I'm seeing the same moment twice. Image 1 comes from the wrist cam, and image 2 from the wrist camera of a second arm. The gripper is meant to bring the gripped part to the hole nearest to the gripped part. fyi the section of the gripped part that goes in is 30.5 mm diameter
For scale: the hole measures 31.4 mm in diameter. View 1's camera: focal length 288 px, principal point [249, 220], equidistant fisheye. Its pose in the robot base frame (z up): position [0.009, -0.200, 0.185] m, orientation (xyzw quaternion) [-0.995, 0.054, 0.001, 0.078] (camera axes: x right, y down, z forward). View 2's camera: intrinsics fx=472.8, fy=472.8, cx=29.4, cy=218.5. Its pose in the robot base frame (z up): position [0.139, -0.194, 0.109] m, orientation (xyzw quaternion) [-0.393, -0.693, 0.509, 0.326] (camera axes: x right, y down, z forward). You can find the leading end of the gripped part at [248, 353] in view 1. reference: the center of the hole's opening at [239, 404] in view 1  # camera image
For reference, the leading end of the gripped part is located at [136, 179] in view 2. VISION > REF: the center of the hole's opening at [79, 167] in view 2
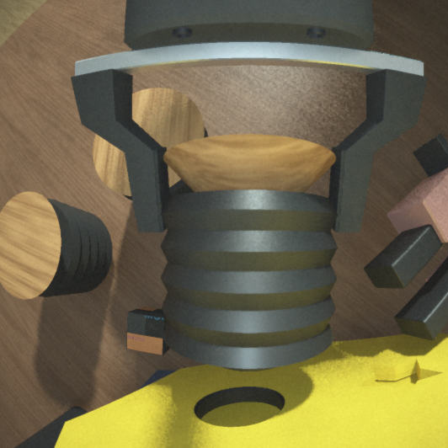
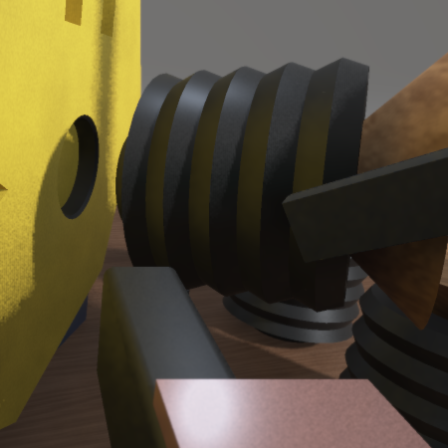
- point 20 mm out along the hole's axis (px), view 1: [232, 355]
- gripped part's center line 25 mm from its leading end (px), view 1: [248, 284]
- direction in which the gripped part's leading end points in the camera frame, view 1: [-0.01, 1.00, -0.04]
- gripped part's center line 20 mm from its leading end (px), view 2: [208, 182]
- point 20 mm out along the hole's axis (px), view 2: [141, 176]
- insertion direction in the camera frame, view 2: [-0.88, -0.17, 0.45]
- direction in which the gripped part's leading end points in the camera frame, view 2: [-0.82, -0.09, 0.57]
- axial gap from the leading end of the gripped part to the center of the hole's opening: 20.3 mm
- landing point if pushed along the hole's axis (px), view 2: [72, 170]
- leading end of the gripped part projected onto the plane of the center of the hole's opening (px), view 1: [254, 402]
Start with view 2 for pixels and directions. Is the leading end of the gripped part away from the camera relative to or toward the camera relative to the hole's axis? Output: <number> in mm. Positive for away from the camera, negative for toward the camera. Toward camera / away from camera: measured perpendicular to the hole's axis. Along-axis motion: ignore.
-5.4
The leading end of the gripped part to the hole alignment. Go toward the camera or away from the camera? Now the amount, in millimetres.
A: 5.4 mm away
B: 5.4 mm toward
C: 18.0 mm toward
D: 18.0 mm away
A
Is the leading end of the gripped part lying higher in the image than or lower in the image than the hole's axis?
lower
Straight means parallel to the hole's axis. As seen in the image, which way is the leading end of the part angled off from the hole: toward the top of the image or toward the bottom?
bottom
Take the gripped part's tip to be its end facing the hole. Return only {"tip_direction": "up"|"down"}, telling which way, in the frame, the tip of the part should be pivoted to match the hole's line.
{"tip_direction": "up"}
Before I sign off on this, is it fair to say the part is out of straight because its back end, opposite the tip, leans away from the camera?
No
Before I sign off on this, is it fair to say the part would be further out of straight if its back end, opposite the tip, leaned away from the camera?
No
